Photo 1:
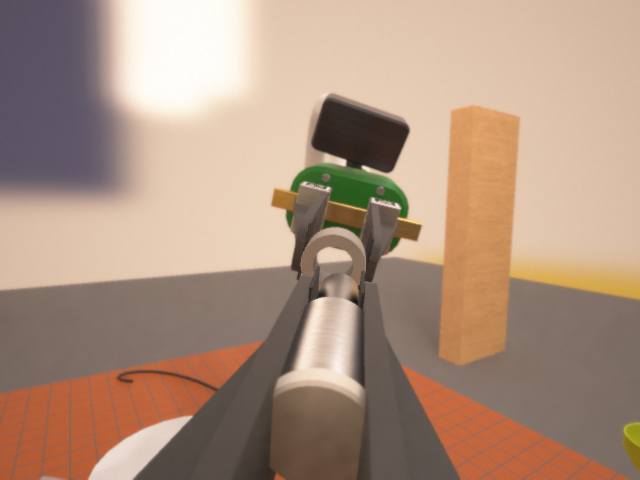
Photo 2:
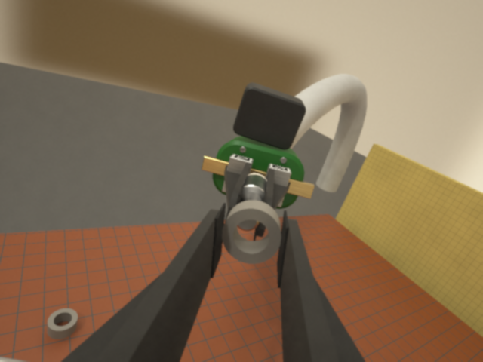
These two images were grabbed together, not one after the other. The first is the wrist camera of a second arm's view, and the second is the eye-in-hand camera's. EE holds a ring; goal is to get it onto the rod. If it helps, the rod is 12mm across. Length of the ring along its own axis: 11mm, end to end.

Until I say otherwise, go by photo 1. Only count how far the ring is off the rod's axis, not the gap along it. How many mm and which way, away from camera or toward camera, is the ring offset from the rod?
3.0 mm toward the camera.

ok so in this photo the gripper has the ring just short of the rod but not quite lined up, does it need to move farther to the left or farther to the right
farther to the right
